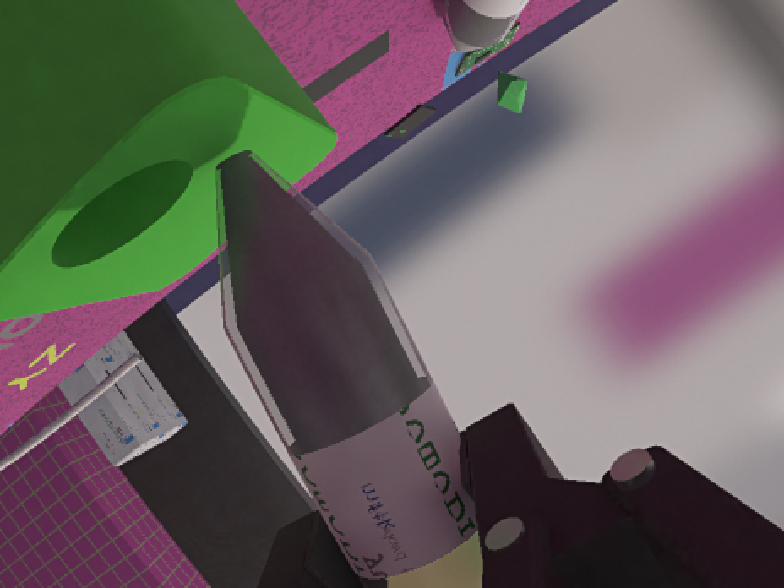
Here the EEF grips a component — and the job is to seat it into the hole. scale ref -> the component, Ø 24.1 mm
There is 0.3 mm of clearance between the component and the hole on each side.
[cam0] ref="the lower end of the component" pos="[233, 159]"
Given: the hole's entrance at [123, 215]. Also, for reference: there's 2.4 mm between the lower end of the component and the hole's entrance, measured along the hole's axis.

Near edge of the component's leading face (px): [232, 155]
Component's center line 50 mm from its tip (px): [383, 460]
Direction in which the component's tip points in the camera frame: [-0.44, -0.89, -0.08]
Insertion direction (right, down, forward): [-0.60, -0.80, -0.02]
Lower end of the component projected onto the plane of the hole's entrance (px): [224, 147]
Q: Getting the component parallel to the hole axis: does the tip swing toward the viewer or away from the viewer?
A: Away
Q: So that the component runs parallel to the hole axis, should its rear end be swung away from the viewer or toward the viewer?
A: Toward
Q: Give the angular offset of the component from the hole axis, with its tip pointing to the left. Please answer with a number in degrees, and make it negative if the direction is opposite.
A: -9.6
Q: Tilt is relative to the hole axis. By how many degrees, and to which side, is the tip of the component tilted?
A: 9.6° to the right
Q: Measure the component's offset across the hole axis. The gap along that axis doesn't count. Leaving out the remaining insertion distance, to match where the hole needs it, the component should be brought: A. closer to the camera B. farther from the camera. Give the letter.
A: A
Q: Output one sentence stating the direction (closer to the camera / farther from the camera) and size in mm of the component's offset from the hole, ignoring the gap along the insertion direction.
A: The component is 2 mm farther from the camera.
